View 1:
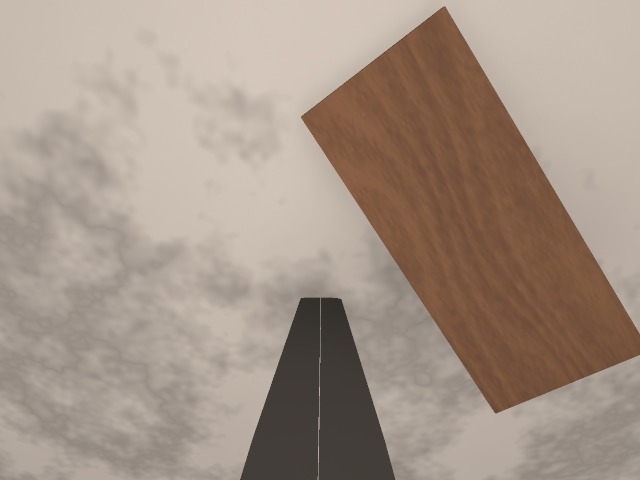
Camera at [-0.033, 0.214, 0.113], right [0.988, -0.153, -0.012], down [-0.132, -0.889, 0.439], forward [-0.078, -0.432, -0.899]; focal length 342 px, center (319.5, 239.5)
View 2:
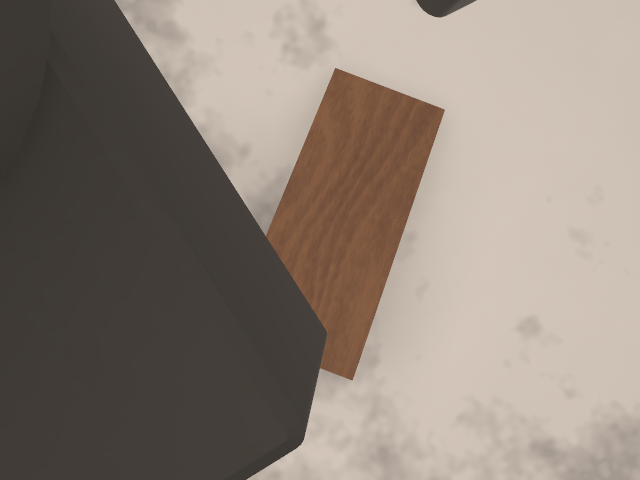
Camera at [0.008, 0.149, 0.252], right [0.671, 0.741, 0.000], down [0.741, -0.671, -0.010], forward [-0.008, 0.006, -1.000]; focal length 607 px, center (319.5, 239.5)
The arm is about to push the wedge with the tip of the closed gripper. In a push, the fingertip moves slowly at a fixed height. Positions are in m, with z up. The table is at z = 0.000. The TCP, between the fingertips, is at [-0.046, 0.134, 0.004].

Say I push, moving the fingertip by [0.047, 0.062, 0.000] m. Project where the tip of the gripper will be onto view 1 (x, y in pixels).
[443, 119]

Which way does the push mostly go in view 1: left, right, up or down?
up

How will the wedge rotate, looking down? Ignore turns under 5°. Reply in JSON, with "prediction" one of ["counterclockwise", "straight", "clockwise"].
{"prediction": "clockwise"}

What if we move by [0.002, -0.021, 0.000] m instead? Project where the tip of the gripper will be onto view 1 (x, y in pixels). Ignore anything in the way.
[333, 344]

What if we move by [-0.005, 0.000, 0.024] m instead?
[304, 351]
